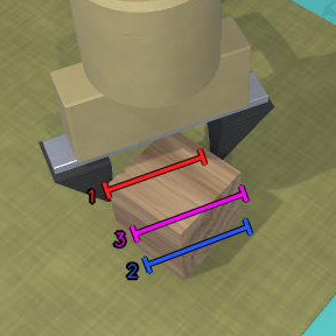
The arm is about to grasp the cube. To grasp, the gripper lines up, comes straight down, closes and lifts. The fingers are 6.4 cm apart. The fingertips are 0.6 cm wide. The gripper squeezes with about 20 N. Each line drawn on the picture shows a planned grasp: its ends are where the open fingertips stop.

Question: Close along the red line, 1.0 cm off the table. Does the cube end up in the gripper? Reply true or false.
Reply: false
